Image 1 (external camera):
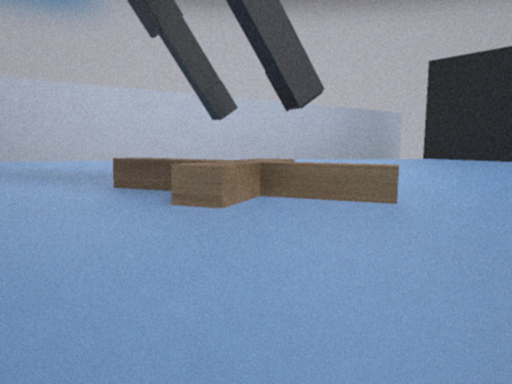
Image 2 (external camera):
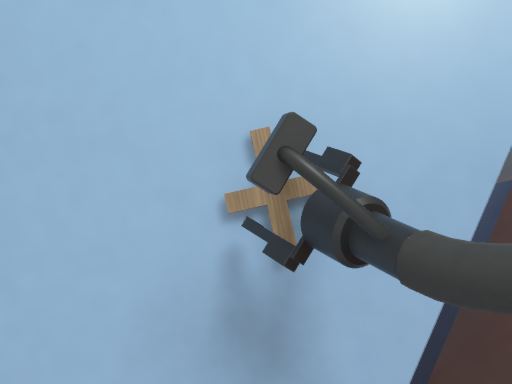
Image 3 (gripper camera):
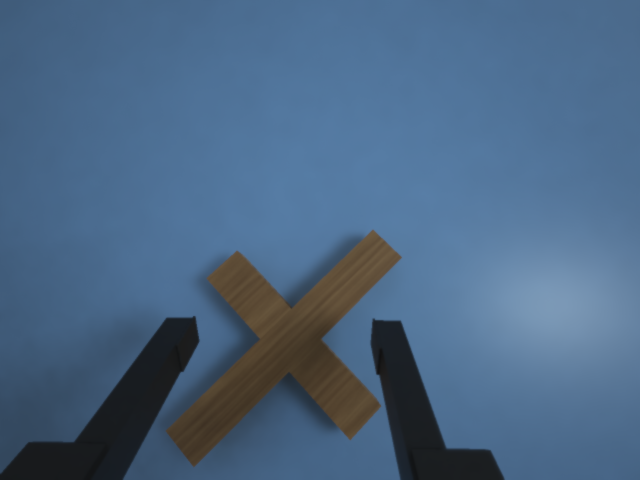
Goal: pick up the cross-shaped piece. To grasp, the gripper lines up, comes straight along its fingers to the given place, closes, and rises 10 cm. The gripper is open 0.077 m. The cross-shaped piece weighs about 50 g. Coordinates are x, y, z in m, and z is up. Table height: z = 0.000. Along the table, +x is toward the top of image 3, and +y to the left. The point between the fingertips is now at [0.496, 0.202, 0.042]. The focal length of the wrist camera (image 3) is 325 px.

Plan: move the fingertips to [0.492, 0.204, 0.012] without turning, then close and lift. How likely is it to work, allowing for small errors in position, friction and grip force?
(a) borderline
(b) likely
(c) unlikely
a
